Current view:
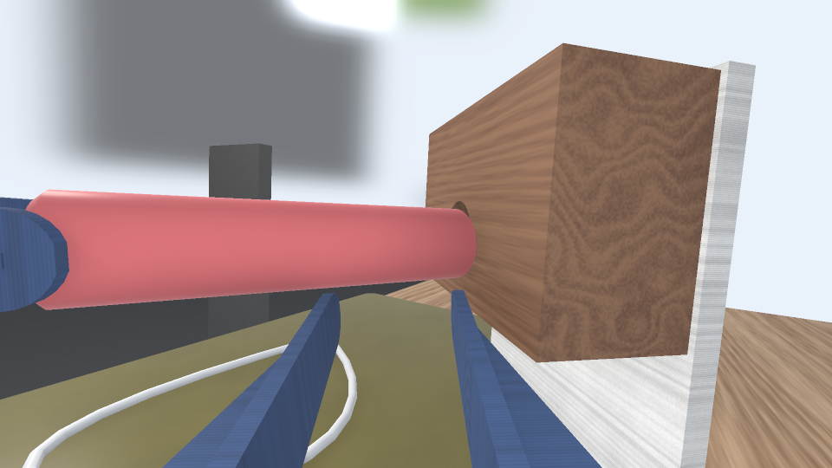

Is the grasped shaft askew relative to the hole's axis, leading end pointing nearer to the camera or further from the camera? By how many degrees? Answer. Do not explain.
19° further
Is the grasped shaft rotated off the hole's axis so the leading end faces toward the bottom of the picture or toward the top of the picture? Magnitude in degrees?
2° up
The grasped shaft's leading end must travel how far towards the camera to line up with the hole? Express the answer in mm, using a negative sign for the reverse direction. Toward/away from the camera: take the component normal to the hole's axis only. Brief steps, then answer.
Leading end at (457, 243), hole at (457, 236)
Gap along the axis ≈ 3.9 mm
Pushed straight in, it lands at (466, 243)
Its miss has a component of 9.7 px nearer to the camera
Scale that way ≈ 0.85 px/mm
Offset = 9.7 / 0.85 = 11.4 mm
Answer: -11.4
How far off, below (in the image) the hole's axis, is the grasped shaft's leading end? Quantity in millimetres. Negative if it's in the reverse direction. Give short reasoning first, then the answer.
Leading end at (457, 243), hole at (457, 236)
Gap along the axis ≈ 3.9 mm
Pushed straight in, it lands at (466, 243)
Its miss has a component of 6.8 px toward the bottom of the picture
Scale that way ≈ 2.42 px/mm
Offset = 6.8 / 2.42 = 2.8 mm
Answer: 2.8
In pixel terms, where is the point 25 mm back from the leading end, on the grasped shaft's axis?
(402, 244)
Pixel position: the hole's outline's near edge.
(470, 236)
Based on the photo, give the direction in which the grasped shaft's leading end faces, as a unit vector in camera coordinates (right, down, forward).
[0.85, 0.00, 0.53]
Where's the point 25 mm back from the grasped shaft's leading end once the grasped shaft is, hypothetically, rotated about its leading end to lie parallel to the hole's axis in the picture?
(395, 241)
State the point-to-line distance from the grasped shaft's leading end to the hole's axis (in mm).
11.8
